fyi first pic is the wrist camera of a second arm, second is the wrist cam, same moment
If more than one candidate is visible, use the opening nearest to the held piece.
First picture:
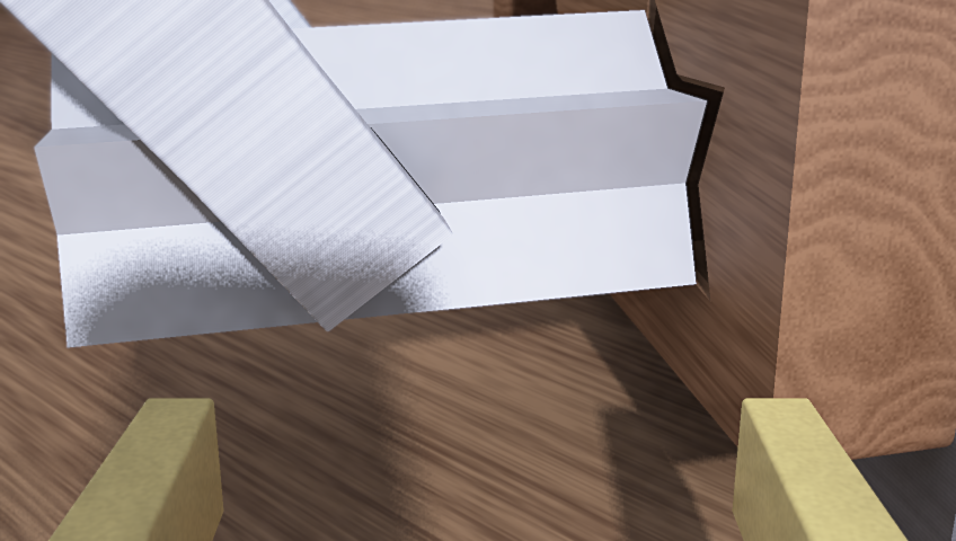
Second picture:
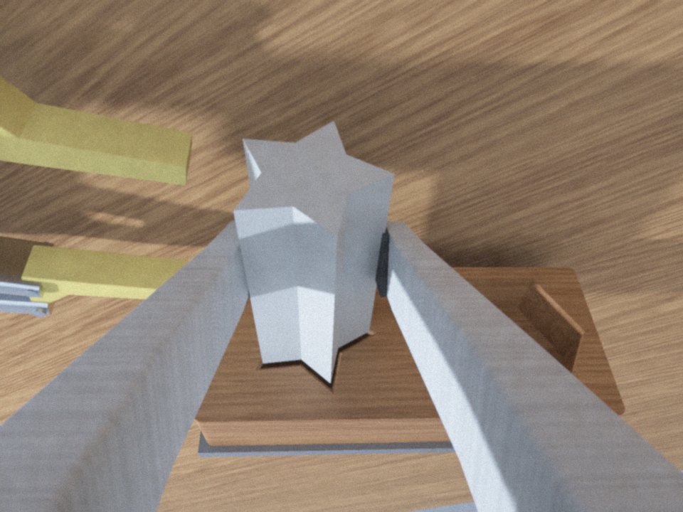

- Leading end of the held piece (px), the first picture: [654, 159]
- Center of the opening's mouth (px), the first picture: [661, 157]
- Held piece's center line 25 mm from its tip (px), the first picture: [490, 172]
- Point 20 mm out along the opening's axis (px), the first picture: [531, 167]
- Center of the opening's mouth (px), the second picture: [312, 333]
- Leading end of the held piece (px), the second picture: [311, 331]
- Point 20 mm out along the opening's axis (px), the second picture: [311, 306]
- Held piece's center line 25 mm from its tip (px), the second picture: [311, 296]
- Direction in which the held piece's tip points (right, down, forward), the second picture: [-0.04, 0.60, 0.80]
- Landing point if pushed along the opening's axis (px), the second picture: [311, 333]
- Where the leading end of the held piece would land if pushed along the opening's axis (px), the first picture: [662, 158]
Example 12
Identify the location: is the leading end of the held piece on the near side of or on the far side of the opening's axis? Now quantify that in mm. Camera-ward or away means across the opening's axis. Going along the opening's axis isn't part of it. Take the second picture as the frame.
0 mm
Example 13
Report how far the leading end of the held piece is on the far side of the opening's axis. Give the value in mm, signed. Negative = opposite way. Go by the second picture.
0
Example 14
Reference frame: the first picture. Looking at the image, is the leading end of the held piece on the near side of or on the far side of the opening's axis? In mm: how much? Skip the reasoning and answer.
0 mm
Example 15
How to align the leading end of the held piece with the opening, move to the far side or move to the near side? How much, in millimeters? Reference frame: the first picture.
0 mm
